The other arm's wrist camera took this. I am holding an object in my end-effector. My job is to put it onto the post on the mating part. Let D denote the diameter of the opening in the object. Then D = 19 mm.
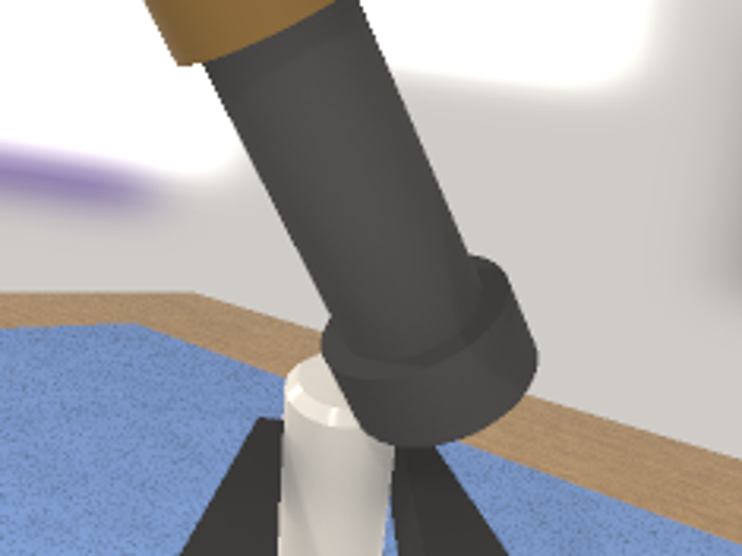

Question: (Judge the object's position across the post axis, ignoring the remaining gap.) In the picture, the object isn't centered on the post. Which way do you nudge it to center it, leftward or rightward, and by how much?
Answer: Leftward, 15 mm
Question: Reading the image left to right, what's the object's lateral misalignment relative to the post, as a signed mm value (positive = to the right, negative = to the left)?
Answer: +15 mm
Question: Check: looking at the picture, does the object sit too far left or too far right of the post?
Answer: Too far right
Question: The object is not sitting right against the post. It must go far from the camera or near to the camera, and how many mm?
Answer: Far from the camera, by 7 mm.
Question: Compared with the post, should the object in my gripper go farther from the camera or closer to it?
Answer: It should go farther from the camera.
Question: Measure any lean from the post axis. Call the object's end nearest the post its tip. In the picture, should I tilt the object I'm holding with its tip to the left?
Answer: Yes
